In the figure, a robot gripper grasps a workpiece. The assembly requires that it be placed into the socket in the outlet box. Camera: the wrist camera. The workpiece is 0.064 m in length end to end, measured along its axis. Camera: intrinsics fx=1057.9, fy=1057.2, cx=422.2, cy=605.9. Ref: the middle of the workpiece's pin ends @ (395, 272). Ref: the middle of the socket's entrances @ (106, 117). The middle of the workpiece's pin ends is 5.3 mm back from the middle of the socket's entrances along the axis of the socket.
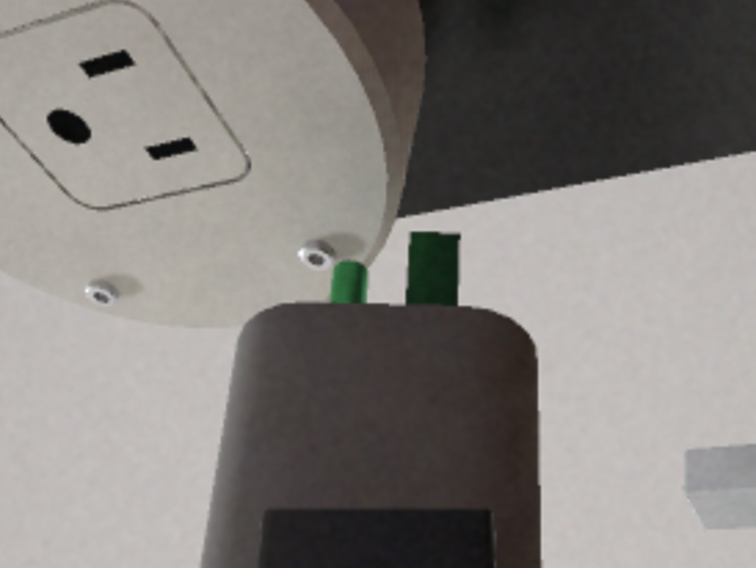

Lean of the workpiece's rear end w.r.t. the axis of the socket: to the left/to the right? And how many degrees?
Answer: 4 degrees right
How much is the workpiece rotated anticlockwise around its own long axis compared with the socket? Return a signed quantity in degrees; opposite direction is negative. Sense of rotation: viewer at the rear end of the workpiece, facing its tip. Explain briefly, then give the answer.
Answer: Across its tip, its midline runs from (333, 270) to (458, 273)
Matched to the socket, that would run from (339, 288) to (454, 255)
So it's rolled about 22° clockwise
So: -22
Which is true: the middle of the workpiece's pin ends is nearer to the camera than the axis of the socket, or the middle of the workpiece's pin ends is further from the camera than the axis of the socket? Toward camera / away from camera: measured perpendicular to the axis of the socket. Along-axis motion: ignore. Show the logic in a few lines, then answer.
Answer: Tip at (395, 272), socket at (106, 117)
Gap along the axis ≈ 5.3 mm
Pushed straight in, it lands at (402, 240)
Its miss has a component of 14.5 px further from the camera
Scale that way ≈ 5.5 px/mm
Offset = 14.5 / 5.5 = 2.6 mm
So: further
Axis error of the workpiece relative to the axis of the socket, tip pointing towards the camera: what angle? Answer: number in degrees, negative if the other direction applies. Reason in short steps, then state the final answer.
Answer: Tip at (395, 272)
30 mm back along its center line: (382, 456)
If it were straight, that would be at (355, 470)
The difference has a component of 18.9 px nearer to the camera
At about 4.35 px/mm, that's 18.9 / 4.35 = 4.3 mm
Its rear end leans asin(4.3 / 30) = 8° that way, so its tip points further from the camera
So: -8
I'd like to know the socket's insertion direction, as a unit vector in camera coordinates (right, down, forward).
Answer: [0.15, -0.91, 0.38]
